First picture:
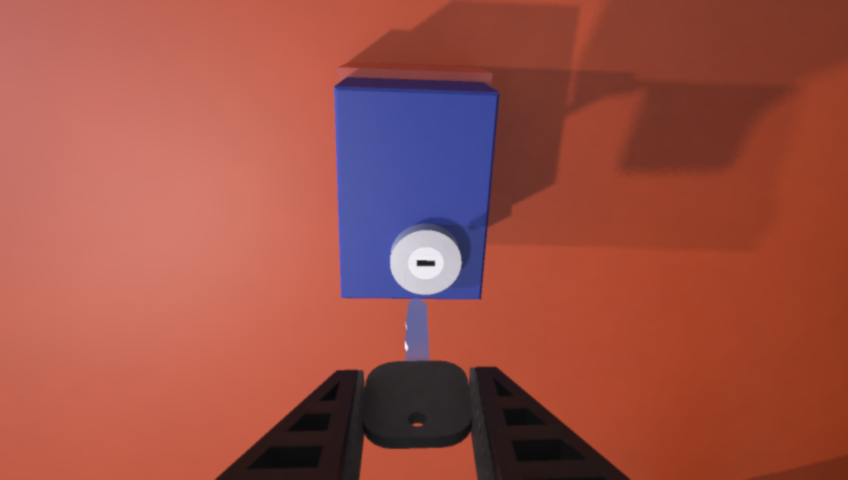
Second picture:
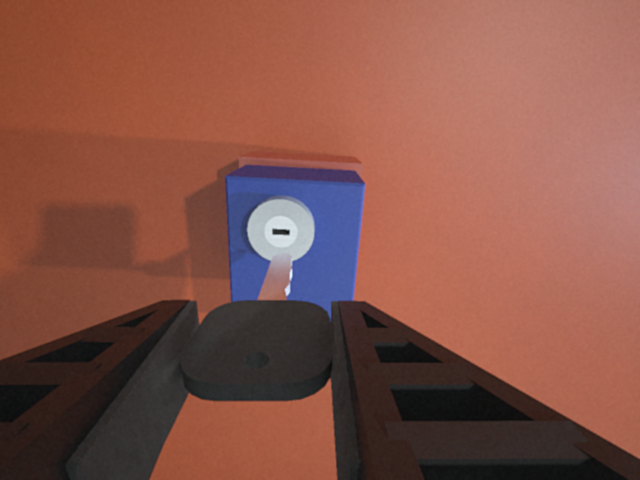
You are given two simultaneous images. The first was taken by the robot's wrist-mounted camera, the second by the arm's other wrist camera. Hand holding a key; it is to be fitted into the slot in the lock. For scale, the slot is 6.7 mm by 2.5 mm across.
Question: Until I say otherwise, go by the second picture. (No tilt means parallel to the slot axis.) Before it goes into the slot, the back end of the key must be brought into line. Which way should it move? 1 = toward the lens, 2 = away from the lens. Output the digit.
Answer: 2
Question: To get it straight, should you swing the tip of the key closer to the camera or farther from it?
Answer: closer
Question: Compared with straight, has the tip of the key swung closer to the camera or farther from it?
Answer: farther
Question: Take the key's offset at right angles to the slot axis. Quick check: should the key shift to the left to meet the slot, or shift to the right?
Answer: It should shift to the left.
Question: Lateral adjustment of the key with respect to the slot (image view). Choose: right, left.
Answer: Left
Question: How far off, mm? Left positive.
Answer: -3.7 mm
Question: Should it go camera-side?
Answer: No.
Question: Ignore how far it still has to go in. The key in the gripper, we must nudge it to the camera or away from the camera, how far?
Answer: Away from the camera, 1.9 mm.
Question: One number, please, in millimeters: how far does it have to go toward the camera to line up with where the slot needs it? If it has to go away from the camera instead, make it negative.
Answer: -1.9 mm
